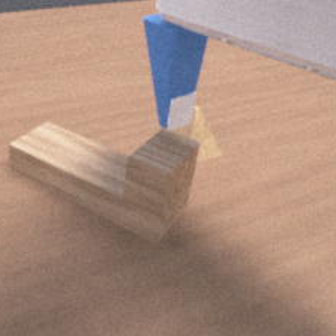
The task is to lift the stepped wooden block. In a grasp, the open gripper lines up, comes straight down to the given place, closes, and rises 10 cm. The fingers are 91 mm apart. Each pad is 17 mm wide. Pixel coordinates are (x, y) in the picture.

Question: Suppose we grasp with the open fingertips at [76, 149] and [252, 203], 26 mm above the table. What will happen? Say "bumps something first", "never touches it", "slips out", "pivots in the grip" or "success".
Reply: success
